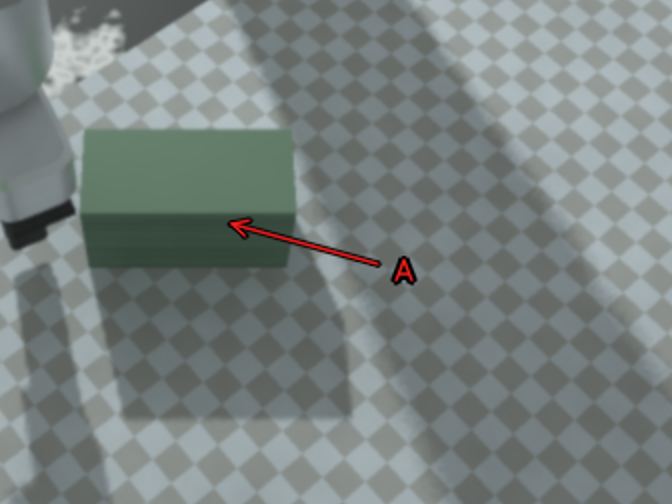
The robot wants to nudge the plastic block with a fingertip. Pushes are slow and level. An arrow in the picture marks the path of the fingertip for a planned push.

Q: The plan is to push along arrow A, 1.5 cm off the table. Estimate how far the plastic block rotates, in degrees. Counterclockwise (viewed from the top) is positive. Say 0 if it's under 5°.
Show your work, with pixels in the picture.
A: The push goes from (378, 264) to (231, 224).
In the picture, it goes mostly left.
The center of mass is at (187, 200). Projected to the push's height, it's at (187, 211).
The push's line passes through the center of mass.
Pushing left, through the center of mass, slides it with almost no turn.
Answer: 0
